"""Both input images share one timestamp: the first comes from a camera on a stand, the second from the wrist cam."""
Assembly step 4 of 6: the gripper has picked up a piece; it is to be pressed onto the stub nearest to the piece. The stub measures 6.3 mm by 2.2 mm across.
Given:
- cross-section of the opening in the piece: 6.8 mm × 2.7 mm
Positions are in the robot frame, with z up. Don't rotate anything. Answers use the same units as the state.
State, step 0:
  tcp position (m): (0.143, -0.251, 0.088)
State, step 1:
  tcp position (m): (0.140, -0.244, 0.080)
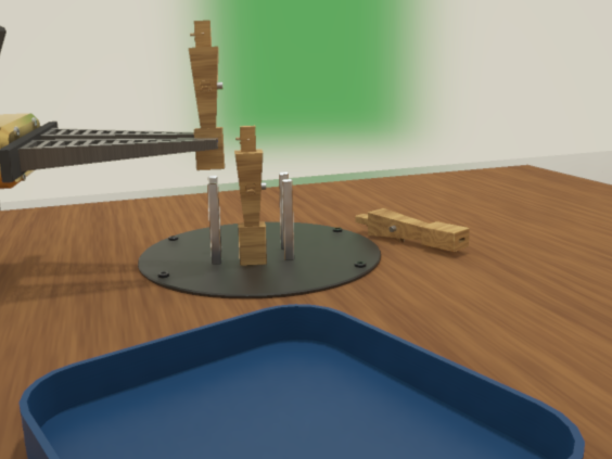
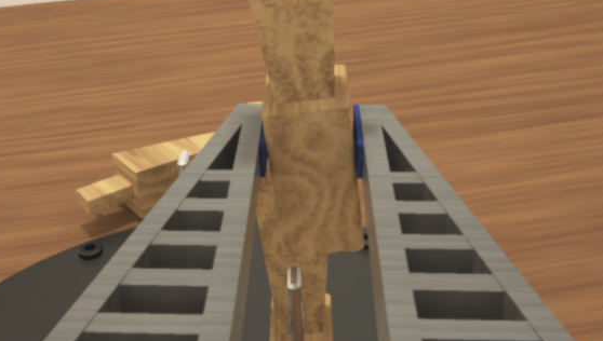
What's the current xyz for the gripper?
(0.140, -0.244, 0.080)
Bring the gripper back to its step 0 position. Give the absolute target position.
(0.143, -0.251, 0.088)
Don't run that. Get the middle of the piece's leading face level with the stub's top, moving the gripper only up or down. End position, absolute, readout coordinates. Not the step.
(0.140, -0.244, 0.070)
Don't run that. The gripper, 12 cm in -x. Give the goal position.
(0.020, -0.244, 0.080)
